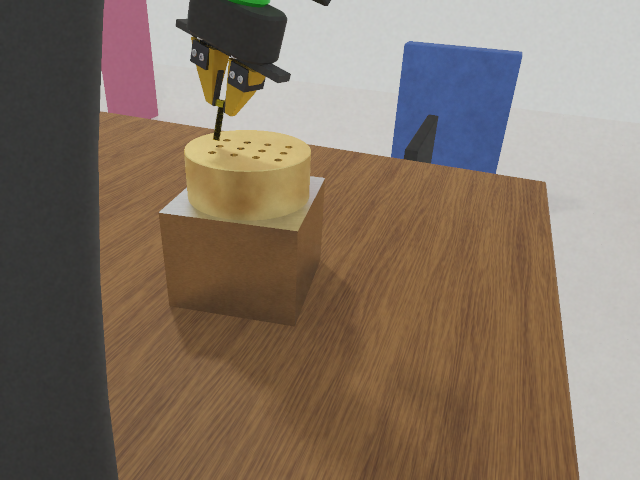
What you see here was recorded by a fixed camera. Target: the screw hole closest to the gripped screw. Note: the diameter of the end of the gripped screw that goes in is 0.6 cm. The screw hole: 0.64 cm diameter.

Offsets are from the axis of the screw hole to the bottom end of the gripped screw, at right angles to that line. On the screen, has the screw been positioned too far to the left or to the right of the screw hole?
It has been positioned too far to the left.
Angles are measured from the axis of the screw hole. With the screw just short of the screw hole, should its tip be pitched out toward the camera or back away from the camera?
Back away from the camera
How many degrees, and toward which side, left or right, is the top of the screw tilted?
12 degrees, right
